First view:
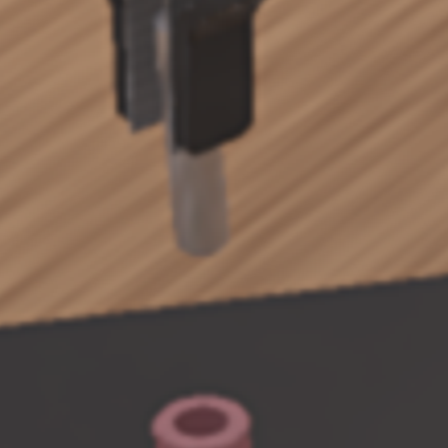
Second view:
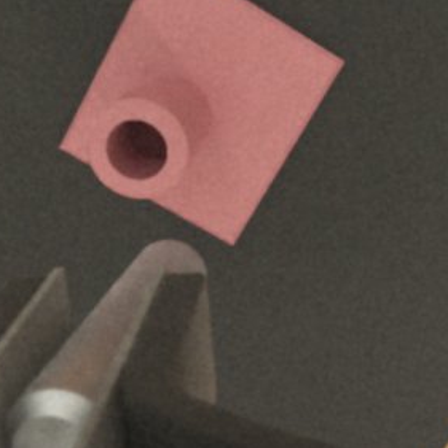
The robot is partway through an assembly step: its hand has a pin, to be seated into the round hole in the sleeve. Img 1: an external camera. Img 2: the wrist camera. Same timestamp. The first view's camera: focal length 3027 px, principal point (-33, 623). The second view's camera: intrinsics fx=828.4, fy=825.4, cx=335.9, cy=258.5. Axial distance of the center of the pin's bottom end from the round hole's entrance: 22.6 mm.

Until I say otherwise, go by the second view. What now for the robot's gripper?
Swing the pin's rear end 3 deg down in the image, pivoting on its tip. Move the pin 8.6 mm left and 8.7 mm up in the image. Then slide it straight in.
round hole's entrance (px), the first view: (201, 421)
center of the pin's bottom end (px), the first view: (203, 246)
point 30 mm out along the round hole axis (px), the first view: (190, 247)
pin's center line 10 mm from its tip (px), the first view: (197, 188)
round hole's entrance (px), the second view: (136, 150)
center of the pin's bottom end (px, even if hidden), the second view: (173, 270)
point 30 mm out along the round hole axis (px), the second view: (67, 217)
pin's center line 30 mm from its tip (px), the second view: (92, 391)
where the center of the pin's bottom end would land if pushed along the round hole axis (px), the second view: (204, 211)
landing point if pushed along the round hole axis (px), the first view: (210, 375)
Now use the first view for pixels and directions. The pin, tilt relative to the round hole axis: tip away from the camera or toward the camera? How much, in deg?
away, 2 deg
